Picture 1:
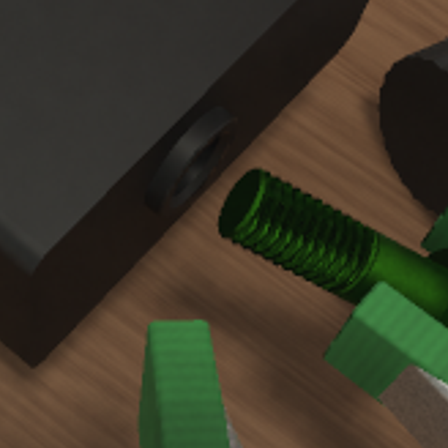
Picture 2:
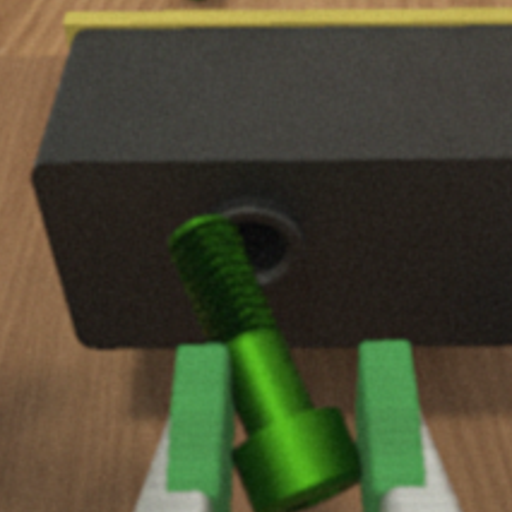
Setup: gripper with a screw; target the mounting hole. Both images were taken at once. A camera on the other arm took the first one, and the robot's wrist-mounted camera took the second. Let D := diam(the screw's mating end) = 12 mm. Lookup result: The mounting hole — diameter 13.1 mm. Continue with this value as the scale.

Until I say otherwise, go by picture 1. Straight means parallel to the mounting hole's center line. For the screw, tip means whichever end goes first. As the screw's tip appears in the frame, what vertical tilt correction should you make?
Tip tilted up

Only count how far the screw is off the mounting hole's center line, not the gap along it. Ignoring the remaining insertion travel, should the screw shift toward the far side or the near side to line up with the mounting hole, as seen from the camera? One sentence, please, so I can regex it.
It should shift toward the far side.

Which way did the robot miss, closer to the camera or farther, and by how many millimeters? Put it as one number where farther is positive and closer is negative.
-16 mm

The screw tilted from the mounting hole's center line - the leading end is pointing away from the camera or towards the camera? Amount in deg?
Towards, 31°

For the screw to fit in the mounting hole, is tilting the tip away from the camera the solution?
Yes

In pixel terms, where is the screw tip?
(238, 201)

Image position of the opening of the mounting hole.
(200, 170)

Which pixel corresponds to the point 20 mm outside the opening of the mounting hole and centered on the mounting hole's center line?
(295, 243)

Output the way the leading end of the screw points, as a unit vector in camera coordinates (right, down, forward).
[-0.88, -0.39, -0.27]

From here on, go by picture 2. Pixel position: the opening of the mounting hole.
(250, 253)

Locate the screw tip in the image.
(200, 234)

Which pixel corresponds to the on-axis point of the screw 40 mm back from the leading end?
(294, 454)

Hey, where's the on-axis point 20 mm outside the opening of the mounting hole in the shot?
(248, 331)

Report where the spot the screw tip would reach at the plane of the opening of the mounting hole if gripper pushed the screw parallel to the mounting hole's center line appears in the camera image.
(203, 192)

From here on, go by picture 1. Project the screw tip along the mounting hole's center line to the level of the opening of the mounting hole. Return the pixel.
(182, 158)
